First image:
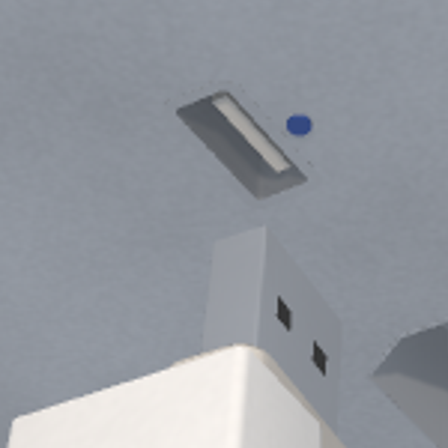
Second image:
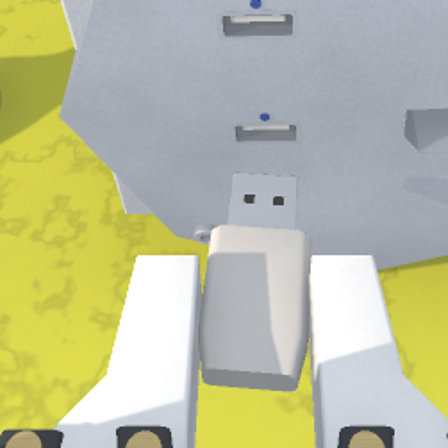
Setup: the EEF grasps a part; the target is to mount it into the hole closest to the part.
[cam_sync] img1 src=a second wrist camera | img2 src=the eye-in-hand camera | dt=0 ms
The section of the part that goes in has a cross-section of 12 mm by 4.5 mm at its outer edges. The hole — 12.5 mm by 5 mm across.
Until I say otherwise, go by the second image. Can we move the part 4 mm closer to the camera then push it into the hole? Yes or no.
No. That move goes the wrong way. Swing the part's tail end 3° right, pivoting on its tip. Twist it 3° counterclockwise, as seen from its tail end. Shift the part 4 mm farther from the camera. Then guide it straight in.
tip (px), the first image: (279, 281)
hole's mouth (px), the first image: (242, 146)
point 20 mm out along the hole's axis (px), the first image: (231, 357)
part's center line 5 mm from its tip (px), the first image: (274, 336)
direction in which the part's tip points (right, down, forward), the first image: [0.07, -0.61, 0.79]
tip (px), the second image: (266, 180)
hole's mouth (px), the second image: (265, 133)
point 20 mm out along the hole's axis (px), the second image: (263, 217)
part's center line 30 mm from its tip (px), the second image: (252, 340)
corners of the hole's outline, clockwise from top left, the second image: (234, 125), (296, 124), (296, 140), (236, 141)
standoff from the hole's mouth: 14 mm
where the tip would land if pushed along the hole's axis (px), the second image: (267, 121)
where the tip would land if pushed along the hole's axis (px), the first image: (283, 134)
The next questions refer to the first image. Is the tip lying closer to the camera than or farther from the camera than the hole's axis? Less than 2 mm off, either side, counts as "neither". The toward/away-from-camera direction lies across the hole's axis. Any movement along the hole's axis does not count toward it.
neither
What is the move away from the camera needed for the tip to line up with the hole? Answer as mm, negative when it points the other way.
2
